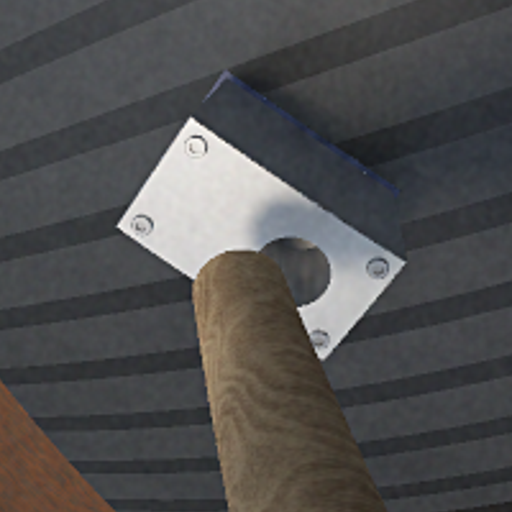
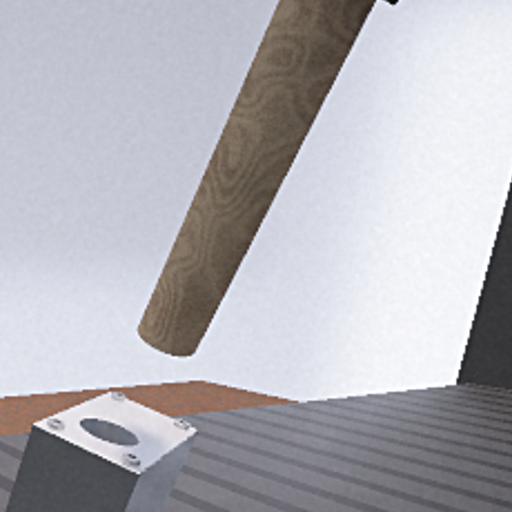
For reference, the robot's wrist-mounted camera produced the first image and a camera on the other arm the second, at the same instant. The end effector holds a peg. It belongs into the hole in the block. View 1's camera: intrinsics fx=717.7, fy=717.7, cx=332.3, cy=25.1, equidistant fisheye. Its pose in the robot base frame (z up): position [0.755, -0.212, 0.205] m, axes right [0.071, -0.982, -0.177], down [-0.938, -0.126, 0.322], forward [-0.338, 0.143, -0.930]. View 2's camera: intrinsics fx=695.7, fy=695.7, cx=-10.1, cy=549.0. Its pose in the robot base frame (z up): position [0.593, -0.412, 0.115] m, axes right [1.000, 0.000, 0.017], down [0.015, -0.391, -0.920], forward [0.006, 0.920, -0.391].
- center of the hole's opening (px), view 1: (291, 273)
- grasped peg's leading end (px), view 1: (239, 291)
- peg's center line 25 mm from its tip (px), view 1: (257, 353)
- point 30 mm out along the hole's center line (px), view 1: (282, 329)
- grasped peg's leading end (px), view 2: (166, 338)
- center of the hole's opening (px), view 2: (109, 431)
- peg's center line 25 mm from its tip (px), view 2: (201, 265)
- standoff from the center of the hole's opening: 32 mm
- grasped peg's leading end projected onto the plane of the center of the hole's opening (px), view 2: (131, 428)
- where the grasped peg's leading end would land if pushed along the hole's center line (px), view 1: (256, 236)
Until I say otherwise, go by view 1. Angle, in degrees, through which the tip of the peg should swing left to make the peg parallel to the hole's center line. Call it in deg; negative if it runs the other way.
-15
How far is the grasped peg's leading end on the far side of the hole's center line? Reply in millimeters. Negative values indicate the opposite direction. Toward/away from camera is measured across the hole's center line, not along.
-8
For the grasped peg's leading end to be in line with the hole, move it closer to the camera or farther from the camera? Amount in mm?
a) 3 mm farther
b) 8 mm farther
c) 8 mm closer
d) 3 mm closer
b
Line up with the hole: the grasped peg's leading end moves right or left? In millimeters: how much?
11 mm right
